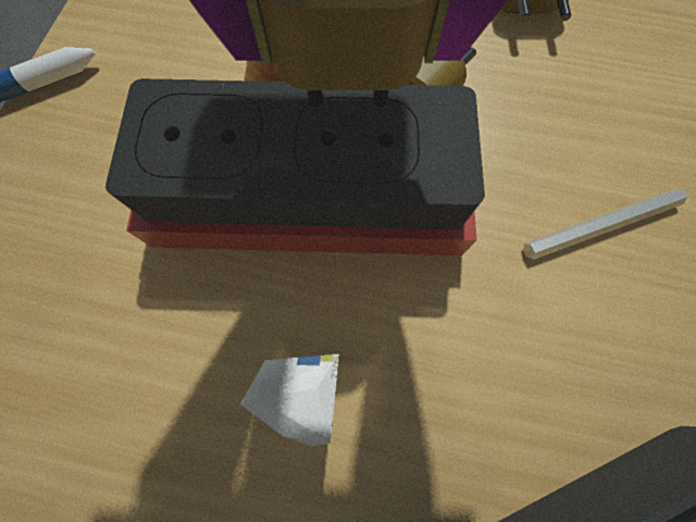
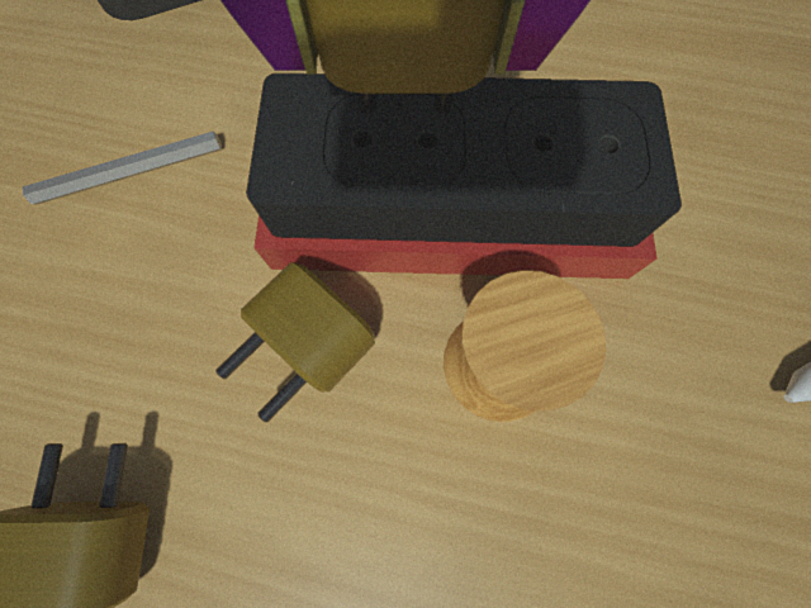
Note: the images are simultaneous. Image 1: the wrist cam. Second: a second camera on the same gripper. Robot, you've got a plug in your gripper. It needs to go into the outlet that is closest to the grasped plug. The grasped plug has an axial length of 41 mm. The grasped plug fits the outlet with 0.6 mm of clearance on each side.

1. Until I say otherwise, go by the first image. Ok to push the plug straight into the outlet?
Not yet. Move the plug 3.1 mm right and 2.2 mm to the near side. Then slide it straight in.
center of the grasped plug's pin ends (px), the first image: [348, 101]
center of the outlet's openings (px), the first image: [357, 138]
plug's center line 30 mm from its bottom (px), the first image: [348, 4]
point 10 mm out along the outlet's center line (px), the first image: [357, 118]
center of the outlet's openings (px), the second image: [394, 138]
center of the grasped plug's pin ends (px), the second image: [405, 108]
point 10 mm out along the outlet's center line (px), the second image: [394, 114]
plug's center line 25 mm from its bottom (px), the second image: [405, 17]
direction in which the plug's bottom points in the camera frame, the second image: [0.00, 0.29, 0.96]
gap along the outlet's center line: 14.6 mm
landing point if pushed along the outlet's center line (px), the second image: [405, 145]
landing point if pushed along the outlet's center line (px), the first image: [348, 132]

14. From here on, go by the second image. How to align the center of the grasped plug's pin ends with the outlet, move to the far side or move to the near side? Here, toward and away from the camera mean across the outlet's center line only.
far side

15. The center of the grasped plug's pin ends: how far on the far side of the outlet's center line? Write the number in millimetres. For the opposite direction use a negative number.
-2.3
